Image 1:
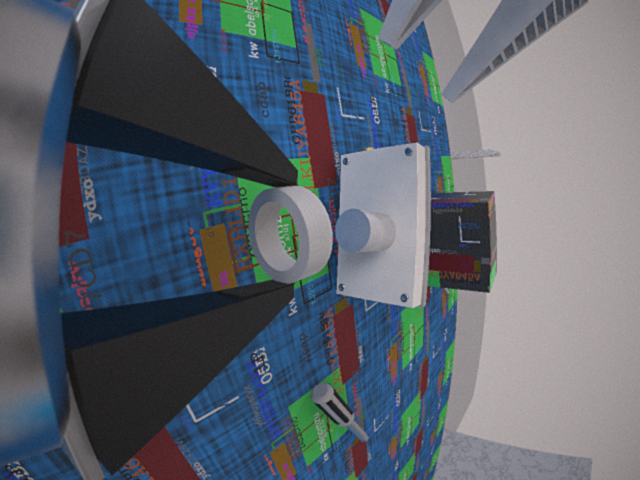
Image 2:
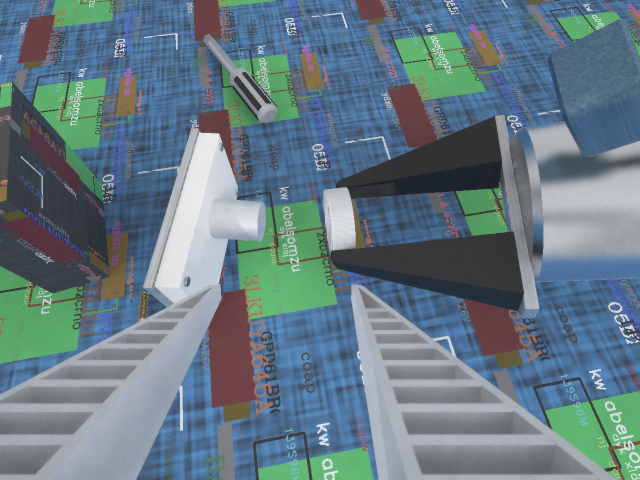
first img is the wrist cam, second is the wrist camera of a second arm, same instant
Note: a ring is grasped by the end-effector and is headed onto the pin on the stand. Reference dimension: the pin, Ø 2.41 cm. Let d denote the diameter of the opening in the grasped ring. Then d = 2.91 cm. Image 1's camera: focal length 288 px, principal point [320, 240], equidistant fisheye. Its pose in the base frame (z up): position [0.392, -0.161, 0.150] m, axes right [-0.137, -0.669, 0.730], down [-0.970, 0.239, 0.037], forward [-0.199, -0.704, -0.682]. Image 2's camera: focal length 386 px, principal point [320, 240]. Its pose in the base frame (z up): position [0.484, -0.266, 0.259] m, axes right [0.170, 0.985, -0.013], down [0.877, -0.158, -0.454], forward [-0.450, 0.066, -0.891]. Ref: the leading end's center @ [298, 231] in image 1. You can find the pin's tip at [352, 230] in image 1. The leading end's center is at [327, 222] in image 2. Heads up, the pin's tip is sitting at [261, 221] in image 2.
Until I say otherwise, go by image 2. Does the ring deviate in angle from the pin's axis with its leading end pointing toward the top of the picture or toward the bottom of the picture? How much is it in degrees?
10 degrees down
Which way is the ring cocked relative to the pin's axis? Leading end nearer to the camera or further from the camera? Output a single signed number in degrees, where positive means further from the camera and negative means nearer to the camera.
-6
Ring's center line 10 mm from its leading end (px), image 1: [281, 235]
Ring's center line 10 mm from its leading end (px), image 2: [344, 221]
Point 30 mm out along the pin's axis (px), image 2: [311, 224]
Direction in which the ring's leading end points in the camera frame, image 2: [-0.99, 0.12, -0.06]
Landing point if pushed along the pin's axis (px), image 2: [262, 218]
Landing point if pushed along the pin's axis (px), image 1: [352, 233]
